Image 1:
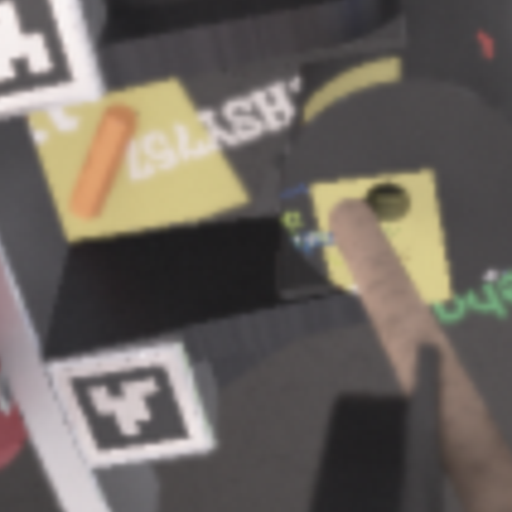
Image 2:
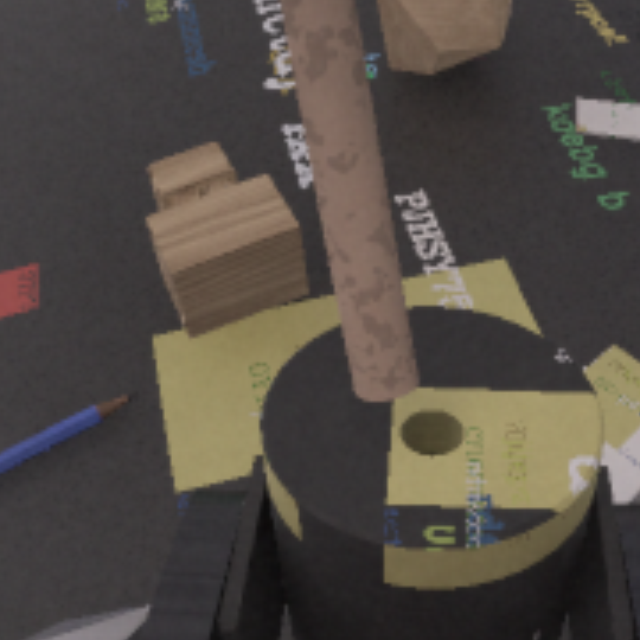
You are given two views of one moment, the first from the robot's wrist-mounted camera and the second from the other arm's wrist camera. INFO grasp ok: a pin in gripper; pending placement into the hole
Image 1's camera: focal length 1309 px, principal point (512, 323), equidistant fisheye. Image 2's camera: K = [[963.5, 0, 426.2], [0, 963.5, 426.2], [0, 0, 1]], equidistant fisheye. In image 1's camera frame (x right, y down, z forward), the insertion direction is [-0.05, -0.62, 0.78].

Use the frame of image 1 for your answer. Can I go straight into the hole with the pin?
No. Swing the pin's tail end 13° to the left and 13° further from the camera, pivoting on its tip. Move the pin 3.6 mm to the right and 2.6 mm further from the camera. Then guide it straight in.
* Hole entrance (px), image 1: (387, 202)
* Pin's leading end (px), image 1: (350, 219)
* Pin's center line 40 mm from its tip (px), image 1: (455, 420)
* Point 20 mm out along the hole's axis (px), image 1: (380, 322)
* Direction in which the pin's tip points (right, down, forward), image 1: [-0.30, -0.43, 0.85]
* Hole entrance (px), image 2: (432, 432)
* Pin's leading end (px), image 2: (386, 385)
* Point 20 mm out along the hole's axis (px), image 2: (439, 214)
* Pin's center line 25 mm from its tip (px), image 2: (322, 31)
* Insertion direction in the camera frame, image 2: [-0.02, 0.71, 0.71]
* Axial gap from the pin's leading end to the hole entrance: 7.4 mm
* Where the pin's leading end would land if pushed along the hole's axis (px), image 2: (387, 457)
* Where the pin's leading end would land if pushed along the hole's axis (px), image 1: (354, 179)
